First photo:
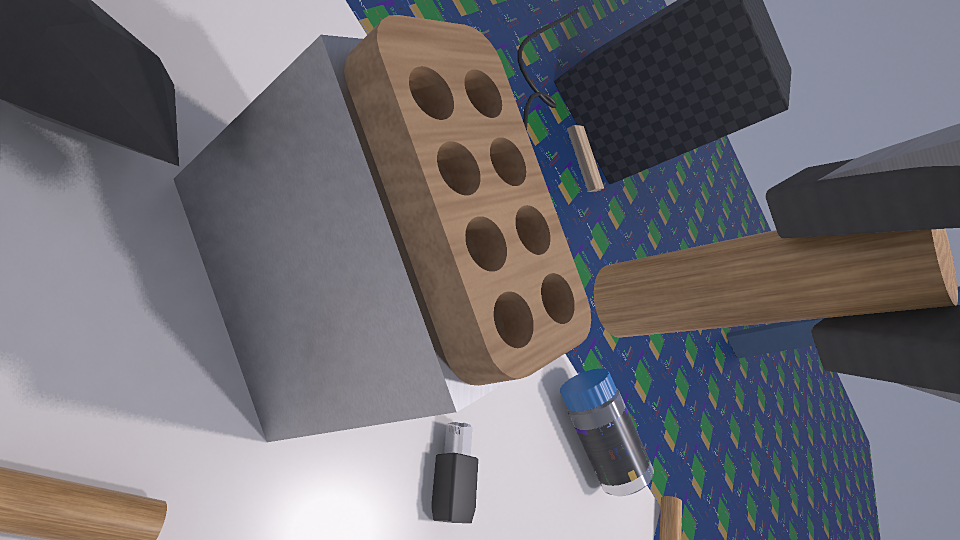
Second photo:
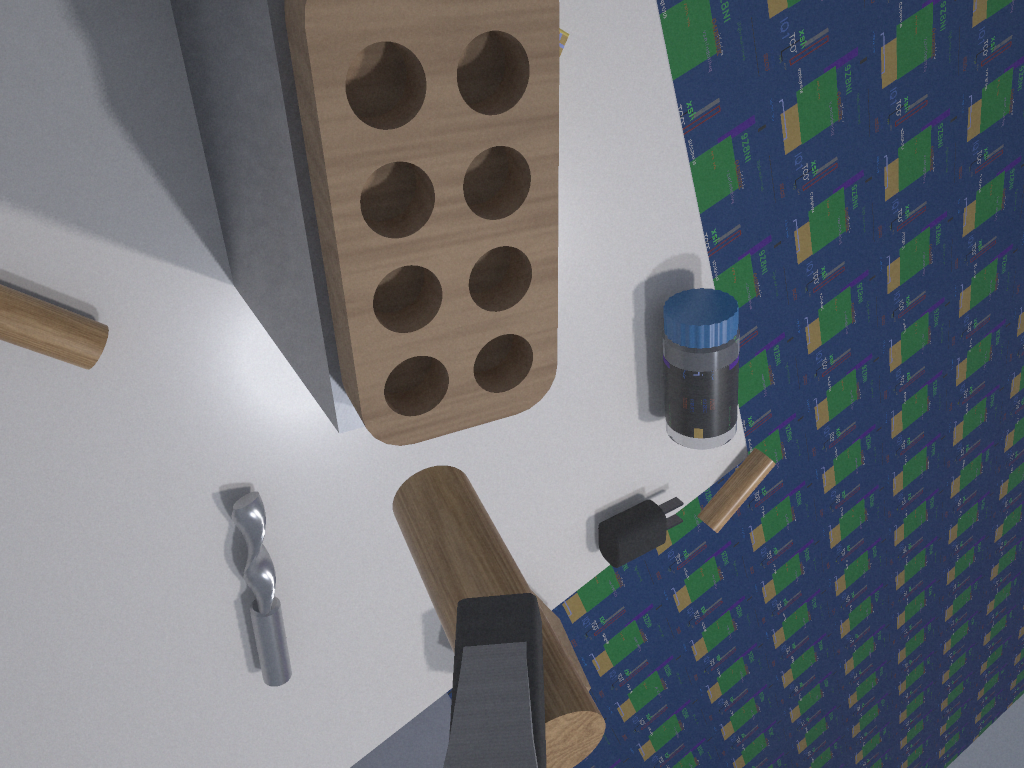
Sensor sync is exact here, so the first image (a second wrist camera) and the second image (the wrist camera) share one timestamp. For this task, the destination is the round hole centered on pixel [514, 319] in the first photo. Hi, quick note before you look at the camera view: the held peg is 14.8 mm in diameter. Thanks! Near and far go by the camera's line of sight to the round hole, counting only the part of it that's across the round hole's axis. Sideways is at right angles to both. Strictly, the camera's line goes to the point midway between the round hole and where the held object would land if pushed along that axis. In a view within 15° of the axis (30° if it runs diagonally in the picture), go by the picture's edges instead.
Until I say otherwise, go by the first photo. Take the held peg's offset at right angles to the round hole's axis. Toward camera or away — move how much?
10.4 mm away from the camera.

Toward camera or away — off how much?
10.4 mm toward the camera.

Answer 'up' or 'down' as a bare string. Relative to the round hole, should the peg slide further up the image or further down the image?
up

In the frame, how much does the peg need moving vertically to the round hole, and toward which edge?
1.7 mm, toward the top edge

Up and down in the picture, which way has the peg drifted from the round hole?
Down

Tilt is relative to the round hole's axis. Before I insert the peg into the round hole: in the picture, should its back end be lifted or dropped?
Lifted

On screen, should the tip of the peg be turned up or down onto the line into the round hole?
down

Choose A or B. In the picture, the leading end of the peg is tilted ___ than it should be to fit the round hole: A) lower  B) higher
B

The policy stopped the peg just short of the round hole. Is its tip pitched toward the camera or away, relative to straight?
Its tip is pitched away from the camera.

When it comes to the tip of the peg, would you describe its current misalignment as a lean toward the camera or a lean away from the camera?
Away

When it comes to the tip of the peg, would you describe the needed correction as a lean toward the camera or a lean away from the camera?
Toward
